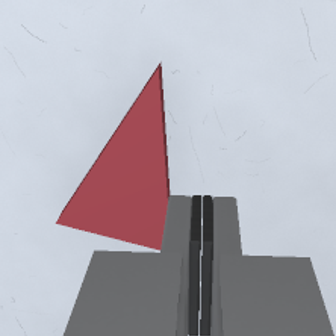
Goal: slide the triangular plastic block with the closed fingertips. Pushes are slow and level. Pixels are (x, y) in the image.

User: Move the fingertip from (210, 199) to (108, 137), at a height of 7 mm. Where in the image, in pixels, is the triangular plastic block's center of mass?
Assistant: (129, 180)

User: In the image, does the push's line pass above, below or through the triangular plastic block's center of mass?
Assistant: Above it

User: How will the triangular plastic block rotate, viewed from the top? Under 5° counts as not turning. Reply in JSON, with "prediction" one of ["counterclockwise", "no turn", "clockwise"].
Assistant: {"prediction": "counterclockwise"}
